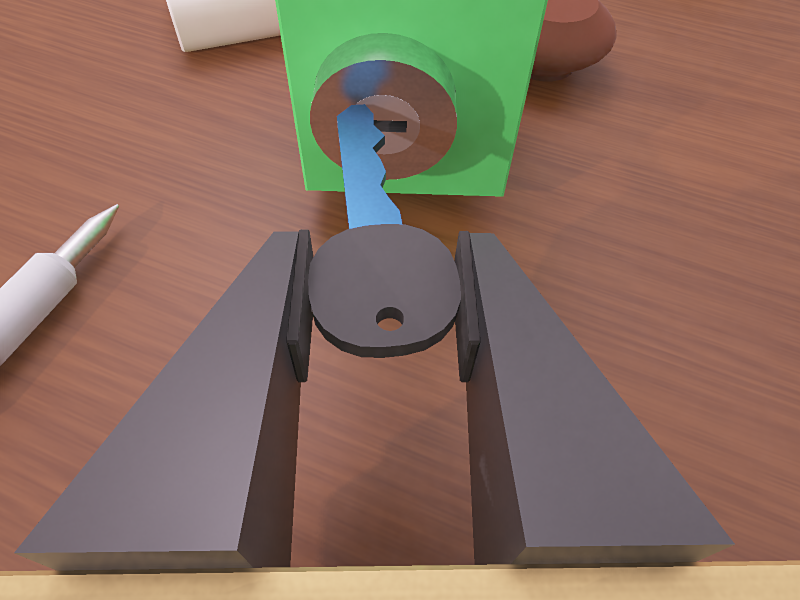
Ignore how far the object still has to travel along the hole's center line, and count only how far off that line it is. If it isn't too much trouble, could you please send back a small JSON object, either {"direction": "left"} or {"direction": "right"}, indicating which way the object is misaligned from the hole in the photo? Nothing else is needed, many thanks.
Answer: {"direction": "left"}
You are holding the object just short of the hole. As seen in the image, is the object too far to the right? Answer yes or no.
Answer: No
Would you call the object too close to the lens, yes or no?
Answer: Yes
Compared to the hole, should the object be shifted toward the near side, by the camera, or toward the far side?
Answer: Toward the far side, 4 mm.
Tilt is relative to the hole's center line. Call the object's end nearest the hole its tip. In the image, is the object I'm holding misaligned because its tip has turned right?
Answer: No
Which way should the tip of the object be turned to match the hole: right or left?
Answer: Right
